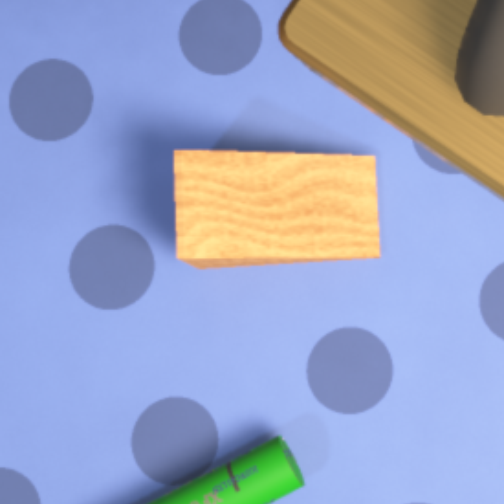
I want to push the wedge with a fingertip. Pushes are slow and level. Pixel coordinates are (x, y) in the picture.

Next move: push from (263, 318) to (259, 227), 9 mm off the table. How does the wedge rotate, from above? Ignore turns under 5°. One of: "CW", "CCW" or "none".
none
